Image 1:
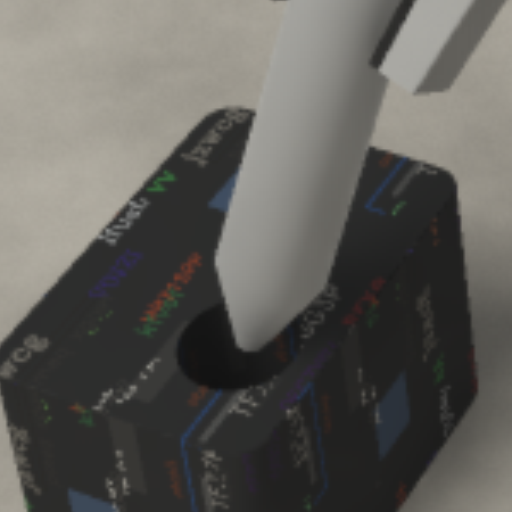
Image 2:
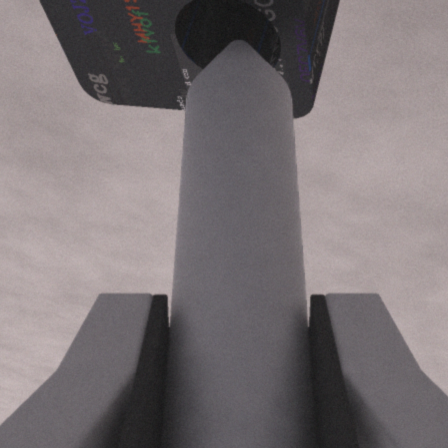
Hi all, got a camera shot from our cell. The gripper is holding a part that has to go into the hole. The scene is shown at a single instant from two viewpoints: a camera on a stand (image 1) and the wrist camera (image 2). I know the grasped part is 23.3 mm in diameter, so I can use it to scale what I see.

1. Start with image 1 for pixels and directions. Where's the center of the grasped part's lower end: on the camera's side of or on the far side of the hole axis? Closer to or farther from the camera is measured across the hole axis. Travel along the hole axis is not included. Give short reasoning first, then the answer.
Image 1: tip at (249, 341), hole at (239, 343)
Image 2: tip at (238, 50), hole at (227, 40)
Let g be the gap along the axis, d the offset away from image 1's camera, and s the offset to the right in image 1
s ≈ 2.2 mm
In image 1 it looks -0.1 mm out along the axis: 0.71 g + 0.7 d = -0.1
In image 2 it looks 1.3 mm out along the axis: 0.73 g - 0.31 d - 0.61 s = 1.3
Solving: g = 2.5 mm, d = -2.7 mm
=> Camera's side
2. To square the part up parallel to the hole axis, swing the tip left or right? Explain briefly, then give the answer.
Tip at (249, 341)
50 mm back along its center line: (304, 158)
If it were straight, that would be at (220, 161)
The difference has a component of 82.9 px right
At about 5.13 px/mm, that's 82.9 / 5.13 = 16.2 mm
Its tail end leans asin(16.2 / 50) = 19° that way, so its tip points left
=> Right
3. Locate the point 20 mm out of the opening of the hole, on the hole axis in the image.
(227, 273)
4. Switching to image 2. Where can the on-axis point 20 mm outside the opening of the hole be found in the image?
(206, 104)
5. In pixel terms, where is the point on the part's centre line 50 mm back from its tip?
(238, 197)
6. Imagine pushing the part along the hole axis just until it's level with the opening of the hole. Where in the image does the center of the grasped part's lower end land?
(241, 43)
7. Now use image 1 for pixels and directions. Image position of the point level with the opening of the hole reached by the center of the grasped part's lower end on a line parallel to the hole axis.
(251, 350)
